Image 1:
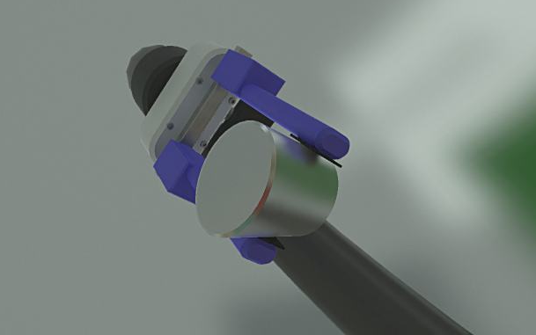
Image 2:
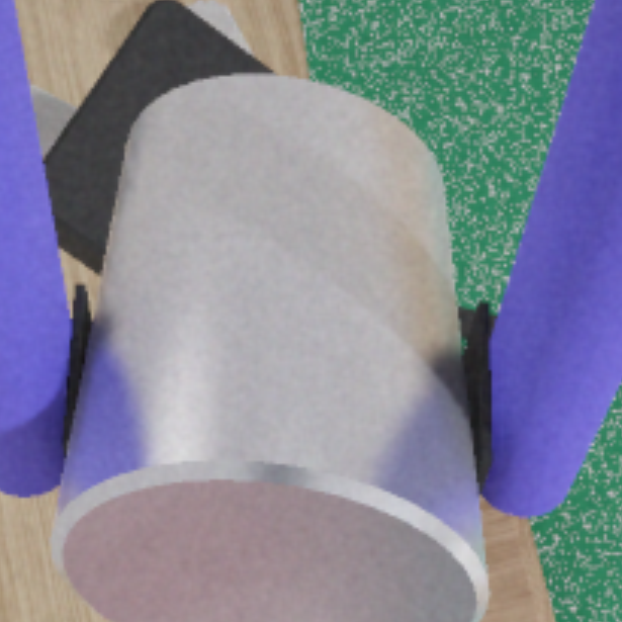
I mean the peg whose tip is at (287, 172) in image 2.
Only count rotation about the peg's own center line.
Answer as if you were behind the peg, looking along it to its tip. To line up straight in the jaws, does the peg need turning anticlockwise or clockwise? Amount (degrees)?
anticlockwise, 9 degrees
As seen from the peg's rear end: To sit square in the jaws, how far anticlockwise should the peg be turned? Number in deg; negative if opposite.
9
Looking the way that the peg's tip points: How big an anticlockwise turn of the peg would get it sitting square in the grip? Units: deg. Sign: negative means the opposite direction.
9
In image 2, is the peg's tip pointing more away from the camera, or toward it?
away
